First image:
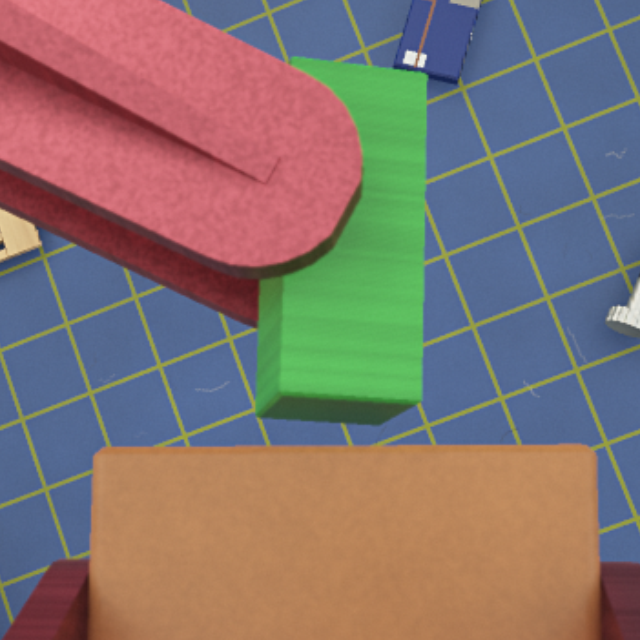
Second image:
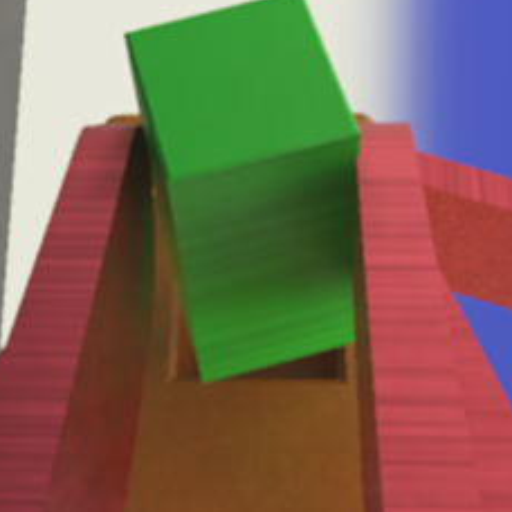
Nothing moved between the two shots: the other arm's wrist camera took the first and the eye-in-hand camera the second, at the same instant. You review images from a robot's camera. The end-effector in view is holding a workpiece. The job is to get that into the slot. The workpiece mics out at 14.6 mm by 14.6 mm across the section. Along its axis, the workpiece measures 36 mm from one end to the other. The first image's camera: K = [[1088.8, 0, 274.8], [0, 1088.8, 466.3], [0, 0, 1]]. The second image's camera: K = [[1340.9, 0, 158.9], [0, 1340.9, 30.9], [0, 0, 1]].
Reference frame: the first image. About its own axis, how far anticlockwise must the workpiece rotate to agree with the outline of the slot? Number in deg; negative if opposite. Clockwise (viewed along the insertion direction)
-16.9
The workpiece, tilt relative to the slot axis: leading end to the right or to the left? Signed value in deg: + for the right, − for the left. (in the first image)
-1.3
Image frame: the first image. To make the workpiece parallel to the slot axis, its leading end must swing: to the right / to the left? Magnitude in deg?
Right, 1.3°
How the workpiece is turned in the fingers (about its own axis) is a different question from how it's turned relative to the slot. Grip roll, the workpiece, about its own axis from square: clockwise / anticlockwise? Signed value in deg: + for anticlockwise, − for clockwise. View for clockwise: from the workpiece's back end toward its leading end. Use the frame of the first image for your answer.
16.9
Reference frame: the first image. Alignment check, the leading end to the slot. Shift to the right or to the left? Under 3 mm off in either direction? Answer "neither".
neither
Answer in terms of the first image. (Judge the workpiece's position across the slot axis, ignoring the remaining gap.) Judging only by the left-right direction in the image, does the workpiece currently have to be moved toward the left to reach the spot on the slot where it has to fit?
No
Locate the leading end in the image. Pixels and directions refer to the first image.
(334, 411)
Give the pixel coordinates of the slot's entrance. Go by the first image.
(353, 461)
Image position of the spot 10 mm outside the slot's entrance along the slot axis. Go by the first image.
(354, 369)
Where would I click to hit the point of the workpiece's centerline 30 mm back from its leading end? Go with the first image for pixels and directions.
(341, 142)
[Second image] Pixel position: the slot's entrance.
(257, 300)
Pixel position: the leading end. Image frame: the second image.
(257, 296)
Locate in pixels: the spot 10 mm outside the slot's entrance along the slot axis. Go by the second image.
(253, 253)
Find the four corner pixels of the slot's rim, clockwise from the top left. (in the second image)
(182, 230), (335, 230), (339, 376), (175, 374)
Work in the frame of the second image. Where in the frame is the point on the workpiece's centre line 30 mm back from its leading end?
(240, 120)
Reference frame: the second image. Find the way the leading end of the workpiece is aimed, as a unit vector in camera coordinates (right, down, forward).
[0.10, 0.62, 0.78]
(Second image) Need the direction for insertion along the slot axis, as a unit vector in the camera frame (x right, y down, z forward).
[0.10, 0.60, 0.79]
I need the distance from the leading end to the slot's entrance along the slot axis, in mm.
5 mm
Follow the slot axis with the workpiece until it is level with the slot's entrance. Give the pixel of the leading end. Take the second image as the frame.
(259, 319)
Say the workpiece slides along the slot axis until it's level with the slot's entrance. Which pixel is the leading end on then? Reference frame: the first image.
(333, 461)
